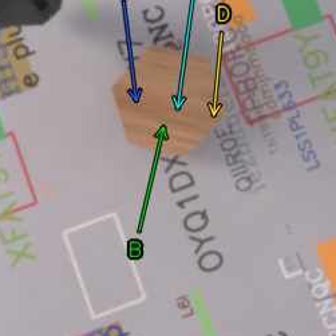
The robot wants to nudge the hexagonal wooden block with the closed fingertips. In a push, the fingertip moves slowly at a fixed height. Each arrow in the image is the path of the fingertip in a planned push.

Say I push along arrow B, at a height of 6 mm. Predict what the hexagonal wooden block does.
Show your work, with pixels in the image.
The push goes from [139, 231] to [163, 126].
In the image, it goes mostly up.
The center of mass is at [168, 101].
The push's line passes through the center of mass.
Pushing up, through the center of mass, slides it with almost no turn.
Answer: It slides along with almost no turn.
